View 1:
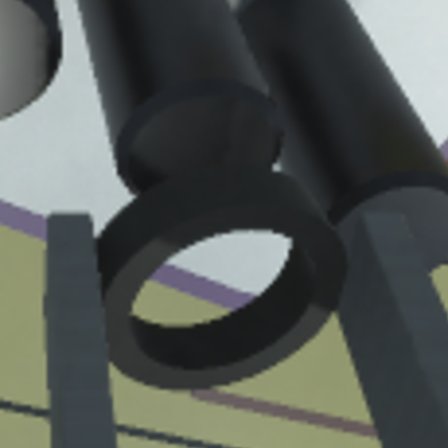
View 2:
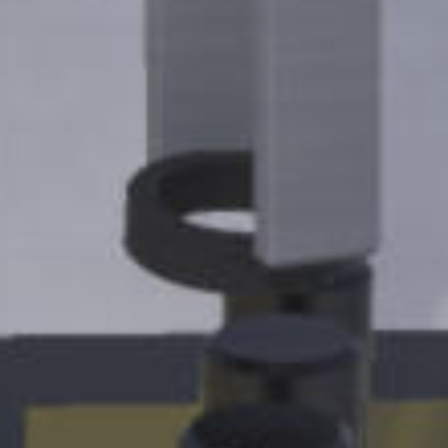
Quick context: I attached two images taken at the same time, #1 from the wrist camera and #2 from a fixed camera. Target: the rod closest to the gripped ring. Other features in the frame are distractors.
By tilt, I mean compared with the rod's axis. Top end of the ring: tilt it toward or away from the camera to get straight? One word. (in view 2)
away
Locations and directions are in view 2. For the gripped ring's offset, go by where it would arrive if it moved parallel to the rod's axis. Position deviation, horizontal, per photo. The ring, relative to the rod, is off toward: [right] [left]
Left
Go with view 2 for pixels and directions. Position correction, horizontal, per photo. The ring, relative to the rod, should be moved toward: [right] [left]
Right
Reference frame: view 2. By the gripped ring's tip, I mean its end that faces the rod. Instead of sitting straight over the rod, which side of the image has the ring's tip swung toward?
Left
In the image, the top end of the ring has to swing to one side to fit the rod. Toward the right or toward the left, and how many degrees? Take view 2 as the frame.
Toward the left, 3°
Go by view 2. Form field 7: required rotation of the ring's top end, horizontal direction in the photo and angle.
Left, 3°
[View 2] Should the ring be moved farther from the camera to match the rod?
Yes
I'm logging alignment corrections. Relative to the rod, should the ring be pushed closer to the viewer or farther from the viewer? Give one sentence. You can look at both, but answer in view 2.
It should be pushed farther from the viewer.
